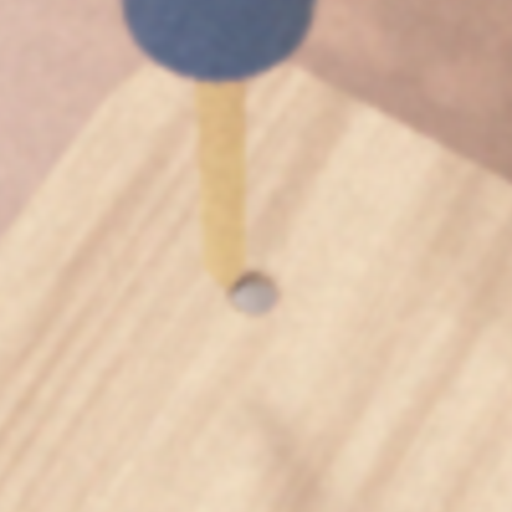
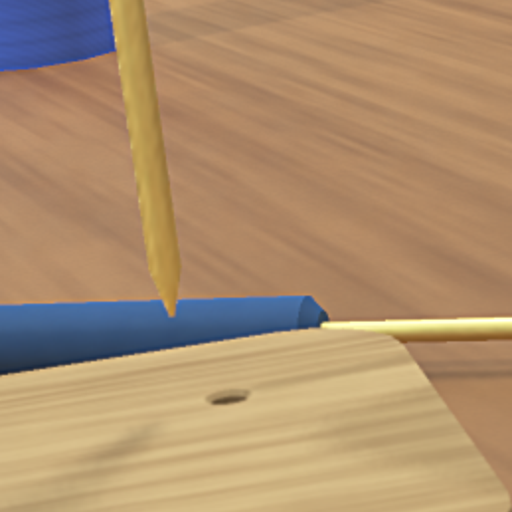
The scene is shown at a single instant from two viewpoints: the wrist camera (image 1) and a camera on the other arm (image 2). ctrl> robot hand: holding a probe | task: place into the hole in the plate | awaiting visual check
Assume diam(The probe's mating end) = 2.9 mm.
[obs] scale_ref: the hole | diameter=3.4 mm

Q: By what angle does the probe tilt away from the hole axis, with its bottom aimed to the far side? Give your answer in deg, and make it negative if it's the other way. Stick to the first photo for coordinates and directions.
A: -1
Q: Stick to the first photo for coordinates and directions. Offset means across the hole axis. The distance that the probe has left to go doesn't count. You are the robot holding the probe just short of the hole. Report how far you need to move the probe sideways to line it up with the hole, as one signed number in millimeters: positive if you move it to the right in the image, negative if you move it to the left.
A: +2.2 mm
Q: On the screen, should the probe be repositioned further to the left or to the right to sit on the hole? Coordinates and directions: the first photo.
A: It should be repositioned further to the right.
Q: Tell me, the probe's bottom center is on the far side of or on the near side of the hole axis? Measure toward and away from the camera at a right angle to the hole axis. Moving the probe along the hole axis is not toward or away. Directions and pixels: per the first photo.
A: near side
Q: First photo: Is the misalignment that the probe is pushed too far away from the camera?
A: No
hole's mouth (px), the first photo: [255, 290]
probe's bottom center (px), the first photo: [224, 286]
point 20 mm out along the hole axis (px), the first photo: [262, 165]
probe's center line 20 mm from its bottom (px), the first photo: [221, 147]
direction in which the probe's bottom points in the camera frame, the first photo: [0.02, 0.49, 0.87]
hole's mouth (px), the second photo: [228, 396]
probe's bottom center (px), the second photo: [172, 316]
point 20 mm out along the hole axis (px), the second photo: [197, 176]
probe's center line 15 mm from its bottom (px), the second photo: [147, 146]
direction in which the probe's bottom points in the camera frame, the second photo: [0.11, 0.93, 0.35]
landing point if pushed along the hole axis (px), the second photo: [184, 402]
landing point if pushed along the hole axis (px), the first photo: [223, 331]
